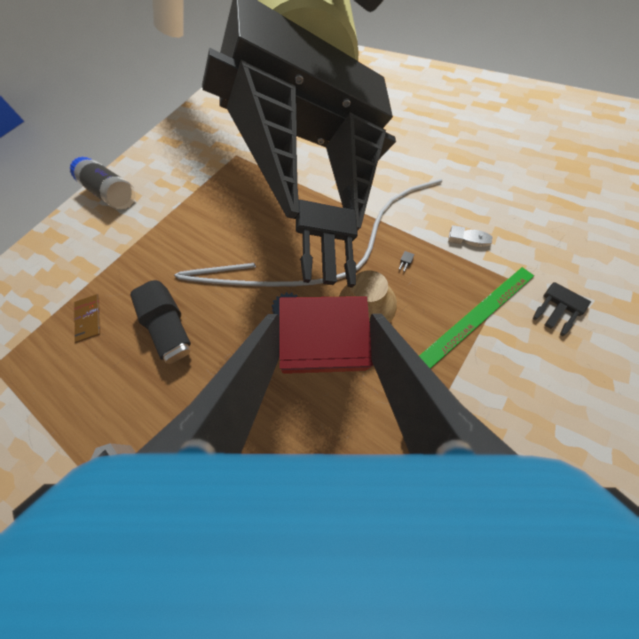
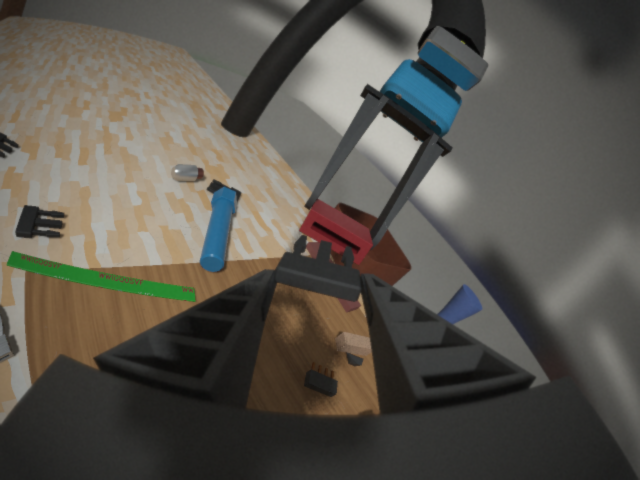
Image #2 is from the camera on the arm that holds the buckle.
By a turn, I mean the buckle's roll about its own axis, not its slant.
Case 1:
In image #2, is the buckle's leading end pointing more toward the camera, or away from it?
Away

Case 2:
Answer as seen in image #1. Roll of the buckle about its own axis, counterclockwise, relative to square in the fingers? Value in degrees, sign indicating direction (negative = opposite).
11
